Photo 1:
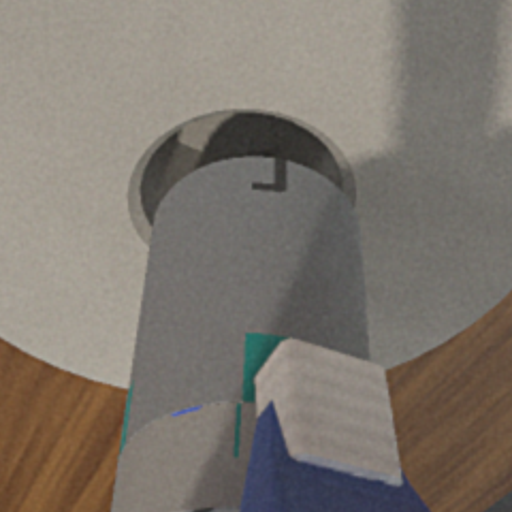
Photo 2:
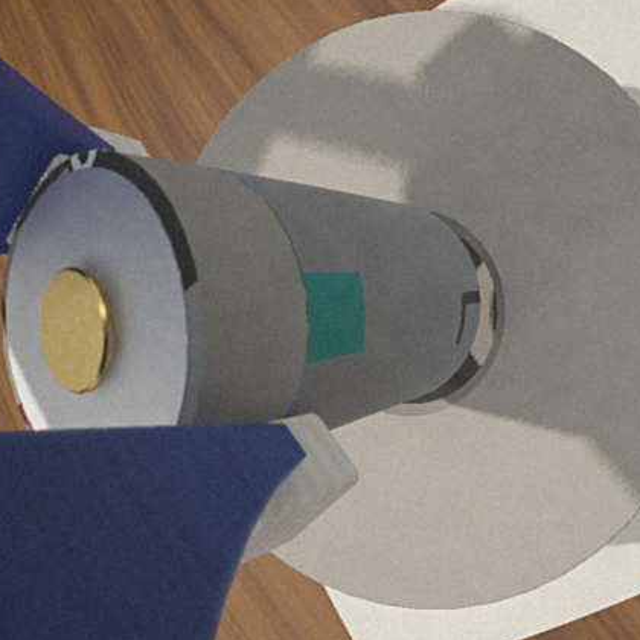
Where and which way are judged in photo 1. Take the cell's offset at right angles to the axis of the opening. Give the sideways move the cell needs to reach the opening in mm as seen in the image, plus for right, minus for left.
-1.9 mm

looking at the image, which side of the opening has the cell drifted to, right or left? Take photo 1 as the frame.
right

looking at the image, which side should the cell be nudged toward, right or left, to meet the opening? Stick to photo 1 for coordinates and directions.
left

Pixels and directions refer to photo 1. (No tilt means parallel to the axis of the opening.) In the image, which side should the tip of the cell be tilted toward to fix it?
Left
